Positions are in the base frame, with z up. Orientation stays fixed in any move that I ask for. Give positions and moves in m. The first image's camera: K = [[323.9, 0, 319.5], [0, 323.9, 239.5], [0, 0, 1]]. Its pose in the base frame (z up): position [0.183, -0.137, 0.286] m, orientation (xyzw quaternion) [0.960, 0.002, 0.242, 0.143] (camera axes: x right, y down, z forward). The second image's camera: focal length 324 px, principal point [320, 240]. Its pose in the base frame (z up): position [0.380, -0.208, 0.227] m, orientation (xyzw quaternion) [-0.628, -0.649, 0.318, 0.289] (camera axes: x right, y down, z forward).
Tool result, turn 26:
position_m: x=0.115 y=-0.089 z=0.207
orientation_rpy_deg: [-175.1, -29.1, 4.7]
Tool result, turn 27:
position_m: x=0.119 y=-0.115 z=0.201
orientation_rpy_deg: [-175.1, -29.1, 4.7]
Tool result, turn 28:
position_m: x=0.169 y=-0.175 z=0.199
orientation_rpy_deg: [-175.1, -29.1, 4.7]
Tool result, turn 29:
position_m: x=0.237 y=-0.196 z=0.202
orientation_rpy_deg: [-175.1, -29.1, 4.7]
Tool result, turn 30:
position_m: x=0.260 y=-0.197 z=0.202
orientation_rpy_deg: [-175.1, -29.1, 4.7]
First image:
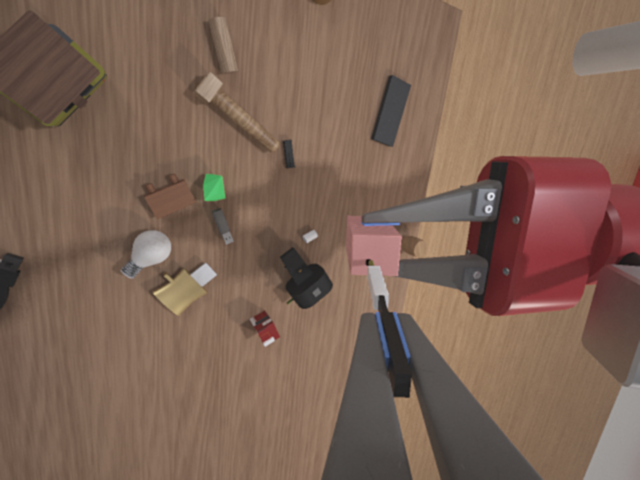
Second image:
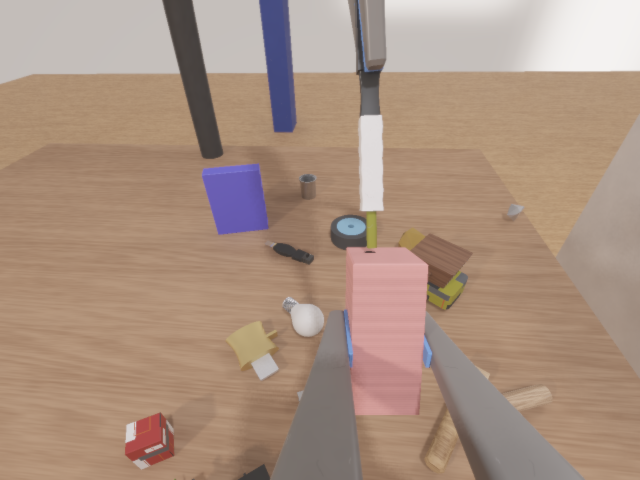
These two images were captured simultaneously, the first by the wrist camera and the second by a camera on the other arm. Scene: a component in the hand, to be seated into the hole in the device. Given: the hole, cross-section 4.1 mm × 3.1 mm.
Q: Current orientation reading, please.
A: [-175.1, -29.1, 4.7]
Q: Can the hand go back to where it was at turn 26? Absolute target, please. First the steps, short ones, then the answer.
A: Now at x=0.260 y=-0.197 z=0.202
Move by x=-0.145 y=0.108 z=0.005
x: 0.260 - 0.145 = 0.115
y: -0.197 + 0.108 = -0.089
z: 0.202 + 0.005 = 0.207
Final answer: x=0.115 y=-0.089 z=0.207
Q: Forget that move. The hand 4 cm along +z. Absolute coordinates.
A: x=0.260 y=-0.197 z=0.242
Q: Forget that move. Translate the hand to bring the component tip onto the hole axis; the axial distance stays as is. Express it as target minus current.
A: x=-0.001 y=-0.001 z=-0.001
